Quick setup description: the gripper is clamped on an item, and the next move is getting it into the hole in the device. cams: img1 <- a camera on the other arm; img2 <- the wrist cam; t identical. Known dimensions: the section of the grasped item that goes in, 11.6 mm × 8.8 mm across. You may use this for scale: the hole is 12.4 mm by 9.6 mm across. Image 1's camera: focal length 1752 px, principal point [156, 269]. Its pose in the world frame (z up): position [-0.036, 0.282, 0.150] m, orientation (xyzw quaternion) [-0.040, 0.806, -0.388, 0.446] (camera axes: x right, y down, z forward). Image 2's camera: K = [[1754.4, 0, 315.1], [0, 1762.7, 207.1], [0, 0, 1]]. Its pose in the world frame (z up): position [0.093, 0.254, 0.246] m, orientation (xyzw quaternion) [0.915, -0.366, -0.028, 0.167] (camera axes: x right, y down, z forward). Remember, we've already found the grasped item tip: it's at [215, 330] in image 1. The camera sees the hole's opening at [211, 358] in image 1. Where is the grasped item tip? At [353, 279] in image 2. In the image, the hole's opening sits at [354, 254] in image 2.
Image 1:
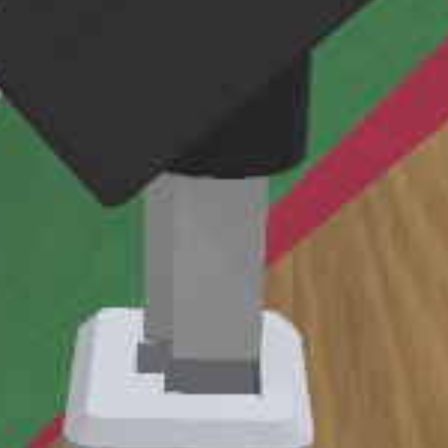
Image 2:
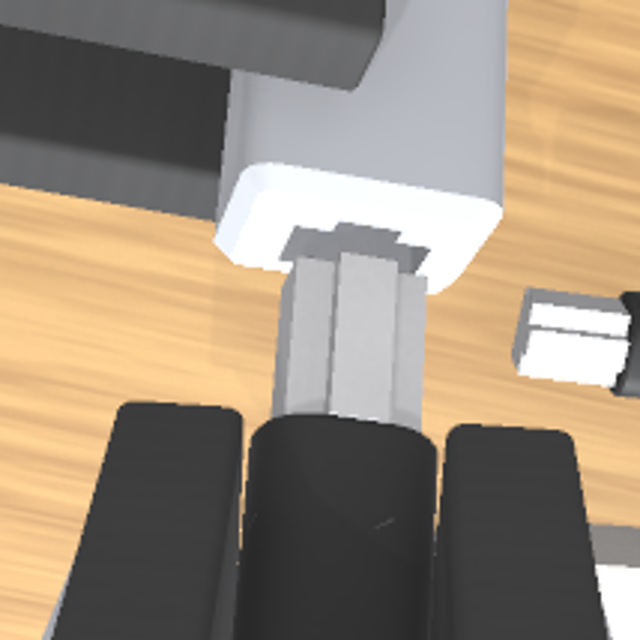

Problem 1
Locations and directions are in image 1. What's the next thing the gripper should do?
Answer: It's lined up and straight, so guide it straight in.
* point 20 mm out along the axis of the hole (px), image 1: [218, 111]
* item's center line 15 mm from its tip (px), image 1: [220, 145]
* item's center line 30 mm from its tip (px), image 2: [332, 619]
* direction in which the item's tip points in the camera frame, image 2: [0.07, -0.89, 0.46]
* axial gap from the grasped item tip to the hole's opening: 2 mm
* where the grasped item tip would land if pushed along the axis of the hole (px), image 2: [355, 255]
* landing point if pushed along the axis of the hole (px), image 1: [214, 357]
